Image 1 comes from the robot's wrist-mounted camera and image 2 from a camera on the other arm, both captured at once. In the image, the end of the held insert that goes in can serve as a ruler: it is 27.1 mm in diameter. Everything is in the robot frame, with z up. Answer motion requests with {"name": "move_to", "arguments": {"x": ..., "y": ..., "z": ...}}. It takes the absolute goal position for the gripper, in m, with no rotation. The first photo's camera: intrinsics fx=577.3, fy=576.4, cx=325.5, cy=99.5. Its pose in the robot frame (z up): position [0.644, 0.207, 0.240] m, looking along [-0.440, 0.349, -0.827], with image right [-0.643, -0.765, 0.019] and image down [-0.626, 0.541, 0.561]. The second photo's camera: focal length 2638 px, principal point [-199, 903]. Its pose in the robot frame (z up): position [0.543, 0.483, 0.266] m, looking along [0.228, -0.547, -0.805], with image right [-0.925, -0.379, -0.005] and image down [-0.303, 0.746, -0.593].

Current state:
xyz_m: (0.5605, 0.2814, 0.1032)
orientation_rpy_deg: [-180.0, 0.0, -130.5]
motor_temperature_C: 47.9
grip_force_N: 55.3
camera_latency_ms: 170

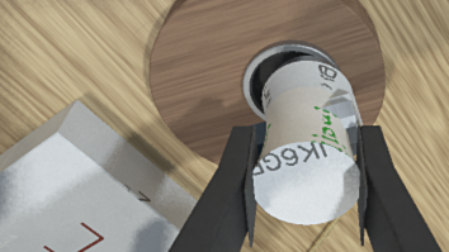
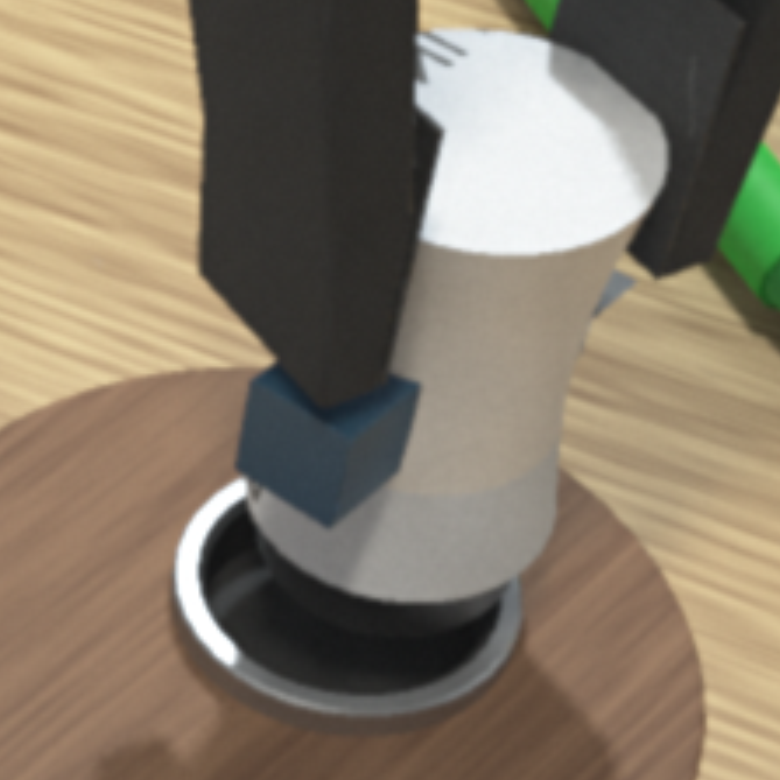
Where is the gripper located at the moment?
(0.5605, 0.2814, 0.1032)
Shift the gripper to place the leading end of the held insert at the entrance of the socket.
{"name": "move_to", "arguments": {"x": 0.5628, "y": 0.2866, "z": 0.1021}}
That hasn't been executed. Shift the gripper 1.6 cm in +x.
{"name": "move_to", "arguments": {"x": 0.5765, "y": 0.2814, "z": 0.1032}}
